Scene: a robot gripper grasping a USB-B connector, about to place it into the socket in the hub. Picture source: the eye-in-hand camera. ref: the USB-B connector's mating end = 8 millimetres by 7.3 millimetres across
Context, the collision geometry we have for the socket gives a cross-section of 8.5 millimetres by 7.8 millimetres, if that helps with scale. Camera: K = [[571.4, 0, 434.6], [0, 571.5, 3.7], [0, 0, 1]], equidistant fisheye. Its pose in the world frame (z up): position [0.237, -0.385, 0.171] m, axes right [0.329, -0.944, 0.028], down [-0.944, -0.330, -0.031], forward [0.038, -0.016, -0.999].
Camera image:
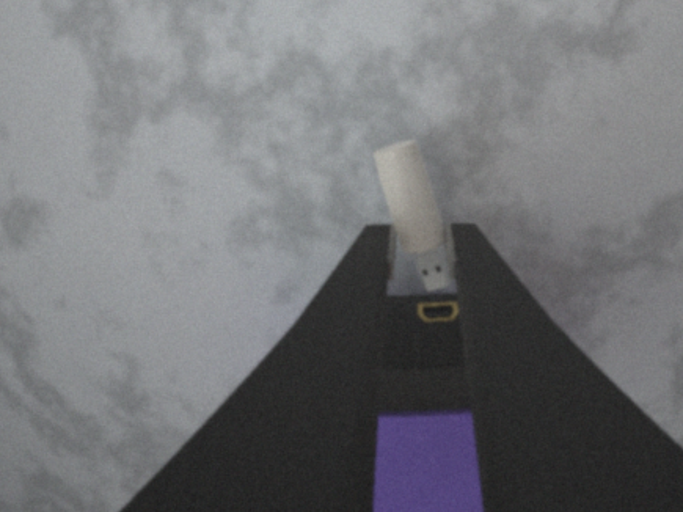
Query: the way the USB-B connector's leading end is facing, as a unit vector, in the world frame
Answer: [-0.81, -0.58, 0.09]
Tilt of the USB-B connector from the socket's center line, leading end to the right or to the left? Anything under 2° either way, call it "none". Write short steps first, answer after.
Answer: Leading end at (437, 284)
30 mm back along its center line: (405, 181)
If it were straight, that would be at (432, 179)
The difference has a component of 28.0 px to the left
At about 3.92 px/mm, that's 28.0 / 3.92 = 7.1 mm
Its tail end leans asin(7.1 / 30) = 14° that way, so its leading end points to the right
Answer: right
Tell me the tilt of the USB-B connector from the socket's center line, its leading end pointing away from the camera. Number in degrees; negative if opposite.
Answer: -5
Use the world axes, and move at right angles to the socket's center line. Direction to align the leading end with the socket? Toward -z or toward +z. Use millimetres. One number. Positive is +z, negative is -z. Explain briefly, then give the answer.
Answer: Move to the right ≈ -0.2 mm, along [0.37, -0.93, 0.01]
Move further from the camera ≈ 1.3 mm, along [0.00, -0.01, -1.00]
z: -0.2 × 0.01 + 1.3 × -1.0 = -1.3 mm
Answer: -1.3
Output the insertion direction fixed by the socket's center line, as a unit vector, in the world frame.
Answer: [-0.93, -0.37, 0.00]
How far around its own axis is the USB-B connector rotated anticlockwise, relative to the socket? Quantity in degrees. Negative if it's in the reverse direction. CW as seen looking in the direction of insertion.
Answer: 0
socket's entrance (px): (438, 311)
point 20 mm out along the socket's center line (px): (435, 246)
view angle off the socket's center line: 61°
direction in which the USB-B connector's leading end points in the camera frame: [0.28, 0.95, -0.11]
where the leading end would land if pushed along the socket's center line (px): (439, 313)
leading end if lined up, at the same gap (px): (436, 282)
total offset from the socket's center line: 1.4 mm
